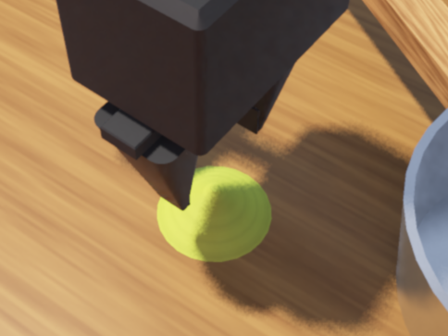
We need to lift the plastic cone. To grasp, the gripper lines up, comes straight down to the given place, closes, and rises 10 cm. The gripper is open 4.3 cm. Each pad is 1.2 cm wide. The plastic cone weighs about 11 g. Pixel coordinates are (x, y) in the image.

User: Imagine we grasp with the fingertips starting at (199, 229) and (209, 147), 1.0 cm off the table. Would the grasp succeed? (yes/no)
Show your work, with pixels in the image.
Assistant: Way in: clear.
The fingers overlap it by 0.7 cm from their tips.
They meet a corner or a slope.
That's too steep for friction to hold.
Answer: no
